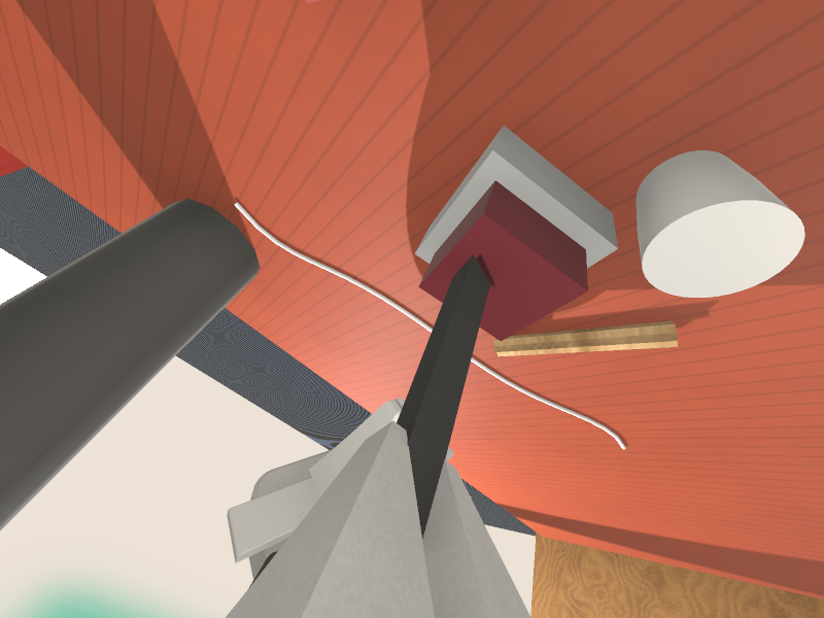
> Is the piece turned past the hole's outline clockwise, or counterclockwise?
counterclockwise
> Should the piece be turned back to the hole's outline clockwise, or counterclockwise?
clockwise
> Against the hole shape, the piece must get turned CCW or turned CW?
CW
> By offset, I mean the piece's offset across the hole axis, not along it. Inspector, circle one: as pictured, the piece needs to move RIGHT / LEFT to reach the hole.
Right
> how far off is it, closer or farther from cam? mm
closer, 1.1 mm
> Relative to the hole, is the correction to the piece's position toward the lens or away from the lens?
Away from the lens
